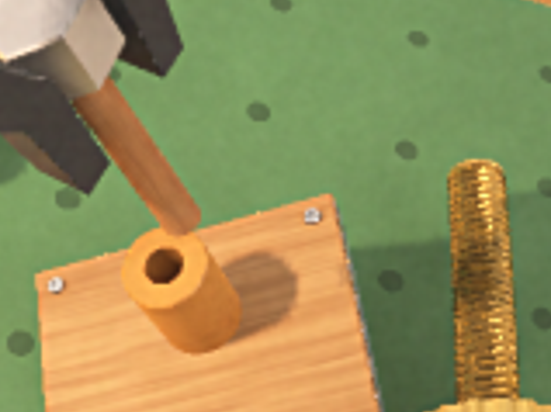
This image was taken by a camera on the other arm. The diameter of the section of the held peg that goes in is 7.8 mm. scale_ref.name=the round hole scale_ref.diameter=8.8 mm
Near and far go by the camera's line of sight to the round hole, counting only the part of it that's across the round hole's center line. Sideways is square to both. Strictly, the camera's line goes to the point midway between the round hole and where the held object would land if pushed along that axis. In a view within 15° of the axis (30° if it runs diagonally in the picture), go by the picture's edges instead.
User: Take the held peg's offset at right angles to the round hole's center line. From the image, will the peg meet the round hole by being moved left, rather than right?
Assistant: Yes
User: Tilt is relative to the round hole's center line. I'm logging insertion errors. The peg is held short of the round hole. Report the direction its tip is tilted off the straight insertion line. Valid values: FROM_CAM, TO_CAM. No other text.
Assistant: TO_CAM
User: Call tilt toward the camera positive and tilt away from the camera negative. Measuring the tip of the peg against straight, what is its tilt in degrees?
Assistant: +7°
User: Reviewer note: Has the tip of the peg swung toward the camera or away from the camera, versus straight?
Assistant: The tip has swung 7° toward the camera.
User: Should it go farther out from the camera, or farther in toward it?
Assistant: Farther out from the camera, 8.2 mm.
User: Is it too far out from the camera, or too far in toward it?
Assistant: Too far in toward the camera, 8.2 mm.
